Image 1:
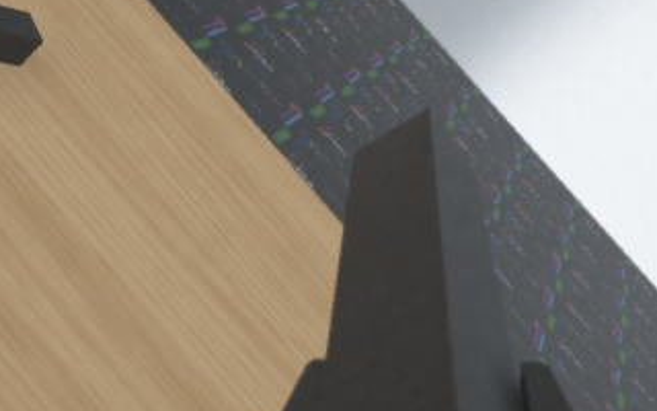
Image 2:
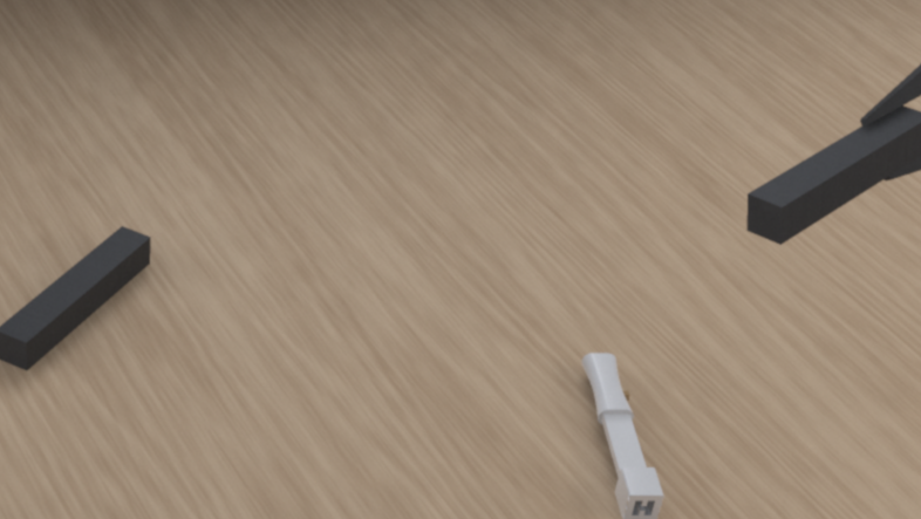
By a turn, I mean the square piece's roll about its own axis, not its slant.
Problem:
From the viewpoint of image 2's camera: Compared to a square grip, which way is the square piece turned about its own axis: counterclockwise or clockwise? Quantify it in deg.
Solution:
clockwise, 32°
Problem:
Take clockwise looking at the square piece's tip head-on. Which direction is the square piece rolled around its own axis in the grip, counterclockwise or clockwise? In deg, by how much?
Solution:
clockwise, 32°
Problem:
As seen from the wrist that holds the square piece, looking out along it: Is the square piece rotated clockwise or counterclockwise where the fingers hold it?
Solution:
counterclockwise
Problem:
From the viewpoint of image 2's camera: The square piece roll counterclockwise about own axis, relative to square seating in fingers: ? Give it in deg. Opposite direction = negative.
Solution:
-32
